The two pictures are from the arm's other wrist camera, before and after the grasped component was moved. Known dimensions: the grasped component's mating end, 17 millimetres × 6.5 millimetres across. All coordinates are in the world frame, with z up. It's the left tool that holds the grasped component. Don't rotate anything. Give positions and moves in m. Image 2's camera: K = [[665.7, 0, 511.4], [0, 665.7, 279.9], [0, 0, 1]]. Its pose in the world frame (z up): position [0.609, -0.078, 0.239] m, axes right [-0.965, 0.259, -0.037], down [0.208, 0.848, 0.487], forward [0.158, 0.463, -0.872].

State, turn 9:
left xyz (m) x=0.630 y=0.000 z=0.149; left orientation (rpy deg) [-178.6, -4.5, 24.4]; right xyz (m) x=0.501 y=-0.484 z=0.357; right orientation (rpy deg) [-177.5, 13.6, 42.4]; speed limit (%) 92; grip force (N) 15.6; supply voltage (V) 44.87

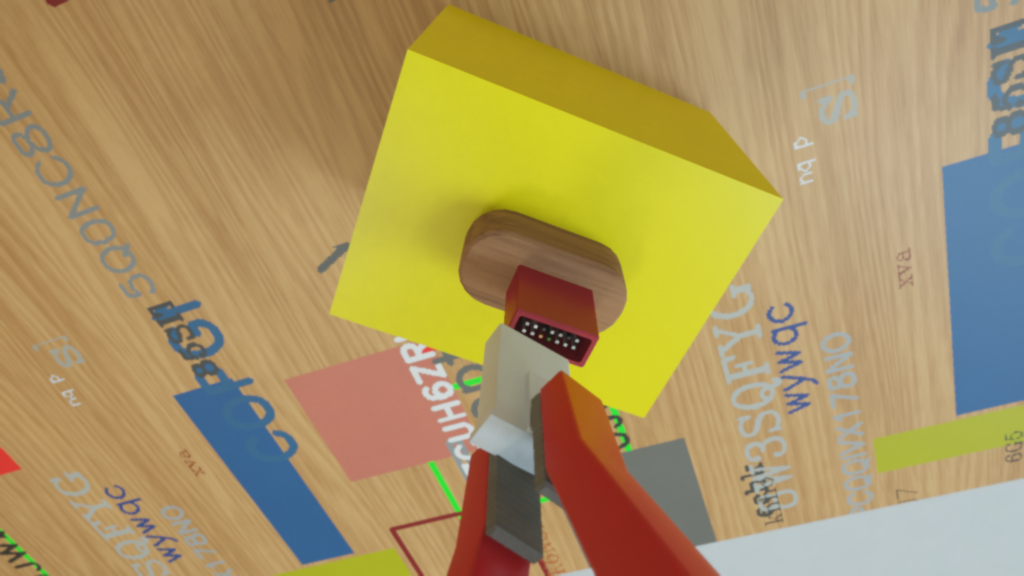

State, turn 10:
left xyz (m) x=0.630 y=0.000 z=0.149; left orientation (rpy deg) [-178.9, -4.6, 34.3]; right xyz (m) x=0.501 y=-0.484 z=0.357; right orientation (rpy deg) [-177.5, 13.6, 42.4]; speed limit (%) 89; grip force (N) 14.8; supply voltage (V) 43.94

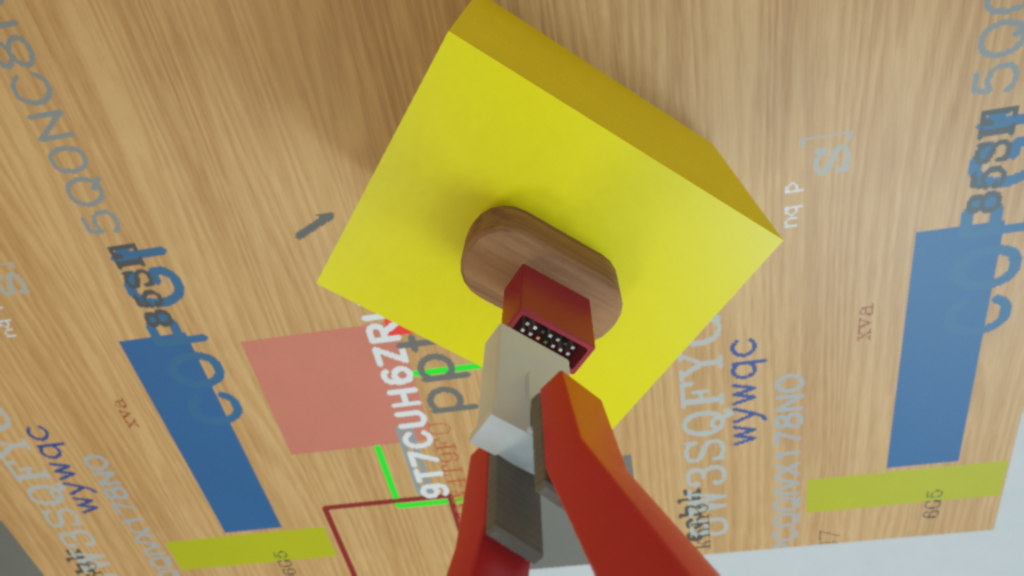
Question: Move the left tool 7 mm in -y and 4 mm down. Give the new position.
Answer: x=0.630 y=-0.007 z=0.145
